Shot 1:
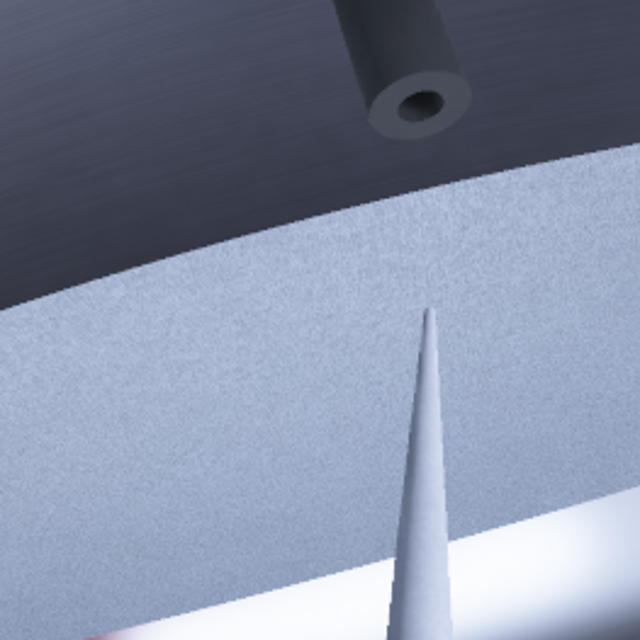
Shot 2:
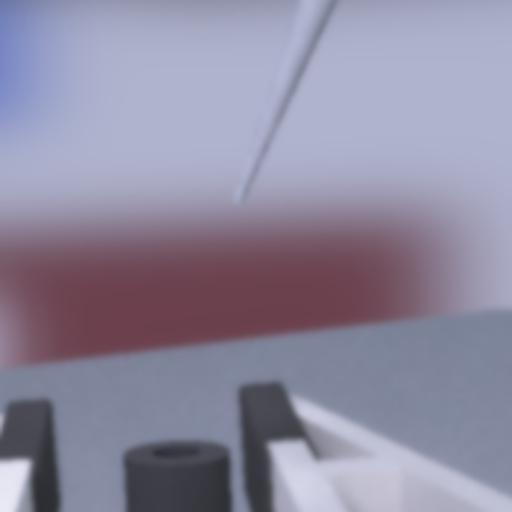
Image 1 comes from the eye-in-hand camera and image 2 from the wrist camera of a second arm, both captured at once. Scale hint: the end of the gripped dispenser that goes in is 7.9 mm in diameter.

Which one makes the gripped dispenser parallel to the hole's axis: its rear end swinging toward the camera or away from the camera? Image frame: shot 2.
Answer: away
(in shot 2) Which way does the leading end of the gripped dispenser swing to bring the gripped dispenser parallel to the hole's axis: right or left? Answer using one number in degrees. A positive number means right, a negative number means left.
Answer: 23
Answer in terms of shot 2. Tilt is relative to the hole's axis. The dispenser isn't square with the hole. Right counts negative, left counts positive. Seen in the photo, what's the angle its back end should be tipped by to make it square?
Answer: 23°
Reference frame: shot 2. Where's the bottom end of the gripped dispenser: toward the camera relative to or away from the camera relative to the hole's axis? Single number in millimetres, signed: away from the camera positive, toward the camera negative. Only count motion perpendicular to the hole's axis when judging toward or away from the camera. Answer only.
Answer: -0.7
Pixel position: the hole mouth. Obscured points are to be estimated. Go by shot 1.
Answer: (420, 106)
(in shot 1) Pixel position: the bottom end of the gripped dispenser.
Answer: (429, 311)
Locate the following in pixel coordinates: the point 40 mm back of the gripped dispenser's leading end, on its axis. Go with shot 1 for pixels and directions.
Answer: (421, 561)
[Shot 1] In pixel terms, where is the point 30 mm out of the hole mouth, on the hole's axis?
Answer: (470, 249)
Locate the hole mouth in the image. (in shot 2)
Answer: (176, 452)
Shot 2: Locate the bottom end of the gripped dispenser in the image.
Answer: (237, 202)
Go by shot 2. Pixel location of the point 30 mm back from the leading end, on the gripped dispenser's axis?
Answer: (307, 26)
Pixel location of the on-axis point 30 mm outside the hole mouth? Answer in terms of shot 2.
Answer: (168, 276)
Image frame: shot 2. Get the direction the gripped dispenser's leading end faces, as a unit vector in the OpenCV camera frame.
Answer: [-0.35, 0.90, 0.25]
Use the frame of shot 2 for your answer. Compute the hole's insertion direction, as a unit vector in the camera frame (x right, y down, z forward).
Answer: [0.05, 0.99, 0.11]
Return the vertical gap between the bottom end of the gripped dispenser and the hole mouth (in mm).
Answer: 41.8 mm
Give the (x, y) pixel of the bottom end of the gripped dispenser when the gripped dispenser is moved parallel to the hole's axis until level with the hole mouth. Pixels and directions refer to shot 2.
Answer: (246, 450)
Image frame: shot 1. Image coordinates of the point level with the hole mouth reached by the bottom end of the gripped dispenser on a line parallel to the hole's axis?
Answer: (362, 95)
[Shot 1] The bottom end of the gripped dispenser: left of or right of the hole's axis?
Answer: left
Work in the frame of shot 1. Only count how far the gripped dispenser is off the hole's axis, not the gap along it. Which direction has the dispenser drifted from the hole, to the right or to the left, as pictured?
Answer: It has drifted to the left.
